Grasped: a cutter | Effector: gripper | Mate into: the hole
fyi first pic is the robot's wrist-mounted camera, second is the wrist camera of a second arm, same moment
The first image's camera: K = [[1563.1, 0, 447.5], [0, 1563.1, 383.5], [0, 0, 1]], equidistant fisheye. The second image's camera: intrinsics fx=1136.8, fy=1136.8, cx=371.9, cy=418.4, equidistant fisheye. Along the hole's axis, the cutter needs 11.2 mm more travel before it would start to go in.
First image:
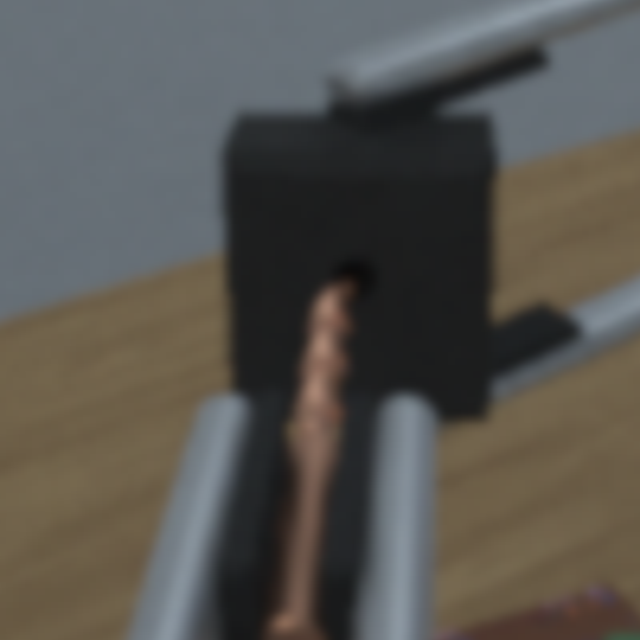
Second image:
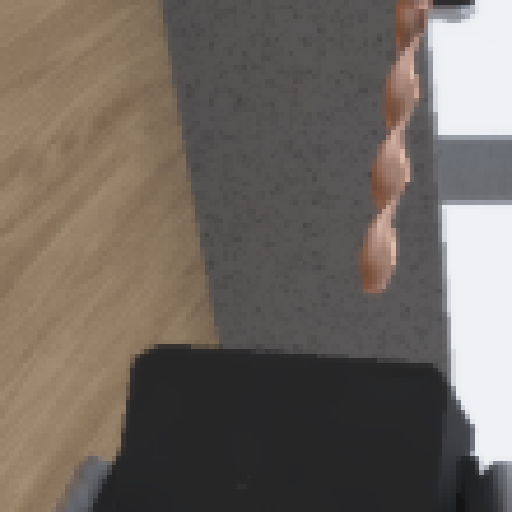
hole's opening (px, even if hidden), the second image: [340, 380]
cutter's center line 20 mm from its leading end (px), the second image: [395, 132]
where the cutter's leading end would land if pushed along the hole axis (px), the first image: [342, 260]
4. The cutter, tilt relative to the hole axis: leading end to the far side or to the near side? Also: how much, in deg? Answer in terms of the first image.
far side, 1 degree
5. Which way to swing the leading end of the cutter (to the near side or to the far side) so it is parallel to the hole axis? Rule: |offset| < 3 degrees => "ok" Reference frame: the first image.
ok
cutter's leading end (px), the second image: [373, 290]
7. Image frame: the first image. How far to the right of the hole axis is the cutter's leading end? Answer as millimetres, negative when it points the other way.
-1.9
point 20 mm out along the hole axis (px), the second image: [360, 214]
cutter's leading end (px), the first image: [336, 297]
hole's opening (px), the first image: [356, 279]
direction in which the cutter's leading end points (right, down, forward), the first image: [-0.02, -0.40, 0.92]
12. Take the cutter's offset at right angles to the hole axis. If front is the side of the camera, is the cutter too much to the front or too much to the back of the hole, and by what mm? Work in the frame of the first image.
Too much to the front, 2.0 mm.
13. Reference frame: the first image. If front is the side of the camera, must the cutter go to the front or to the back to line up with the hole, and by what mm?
To the back, 2.0 mm.
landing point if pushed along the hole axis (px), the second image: [362, 384]
